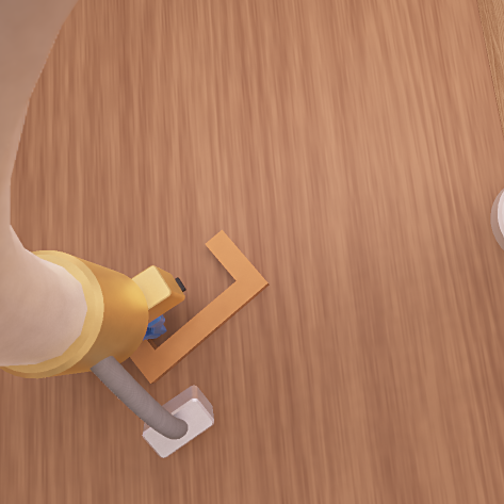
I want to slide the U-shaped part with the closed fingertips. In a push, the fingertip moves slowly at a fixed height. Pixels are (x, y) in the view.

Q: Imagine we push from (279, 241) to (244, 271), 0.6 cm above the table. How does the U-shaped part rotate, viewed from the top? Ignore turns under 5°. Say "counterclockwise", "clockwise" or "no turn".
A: no turn
